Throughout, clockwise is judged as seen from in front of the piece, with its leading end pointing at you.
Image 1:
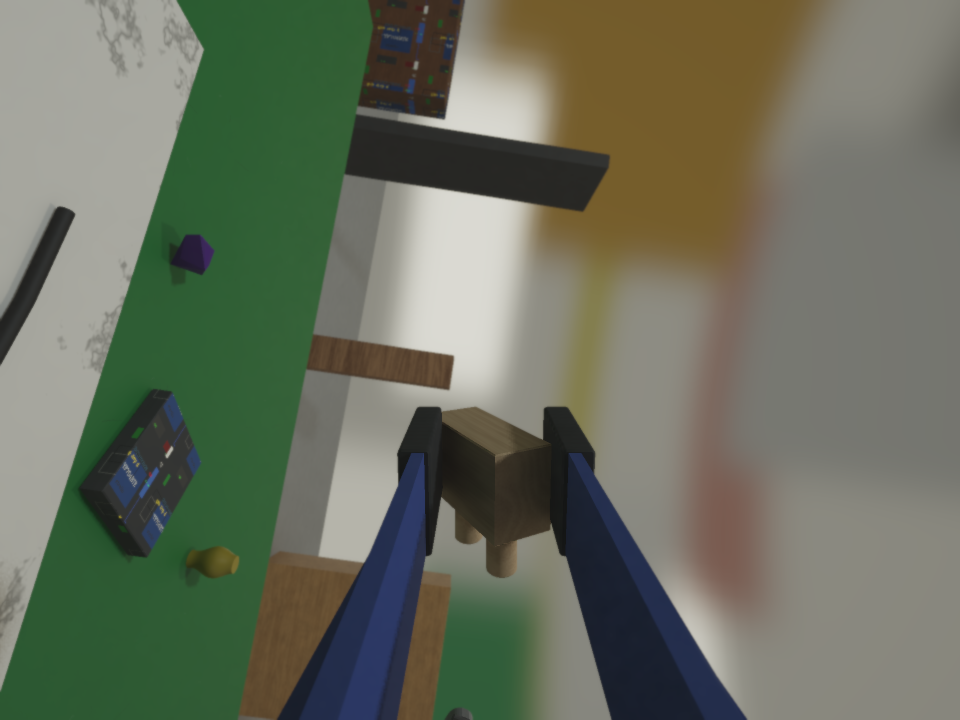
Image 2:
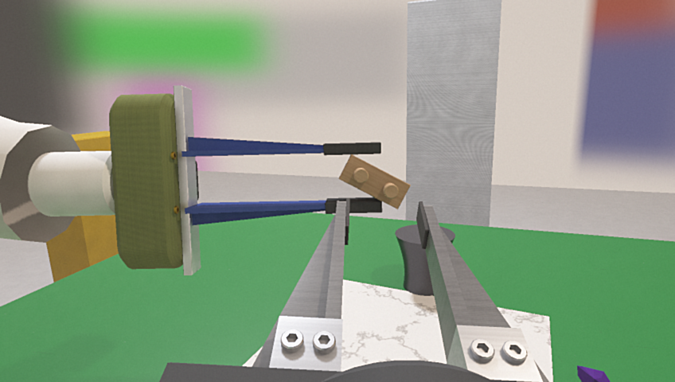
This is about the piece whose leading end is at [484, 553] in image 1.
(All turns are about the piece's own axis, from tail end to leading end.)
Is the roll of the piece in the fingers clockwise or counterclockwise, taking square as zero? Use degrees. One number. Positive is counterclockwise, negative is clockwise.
-29

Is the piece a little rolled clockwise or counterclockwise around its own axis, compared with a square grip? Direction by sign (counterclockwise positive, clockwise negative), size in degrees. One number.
-29
